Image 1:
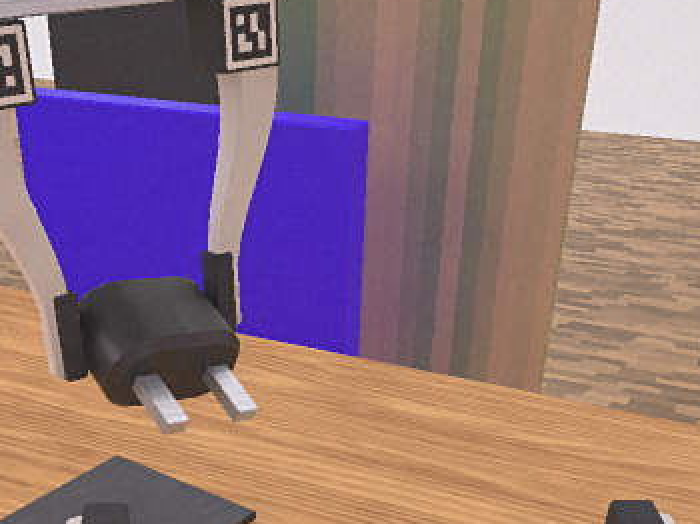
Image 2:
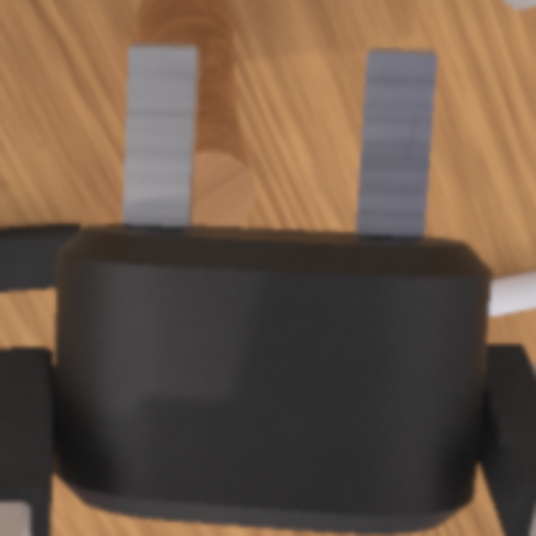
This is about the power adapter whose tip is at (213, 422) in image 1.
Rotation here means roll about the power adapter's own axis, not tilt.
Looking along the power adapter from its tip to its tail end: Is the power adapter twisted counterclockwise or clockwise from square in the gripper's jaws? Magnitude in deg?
10.4° clockwise
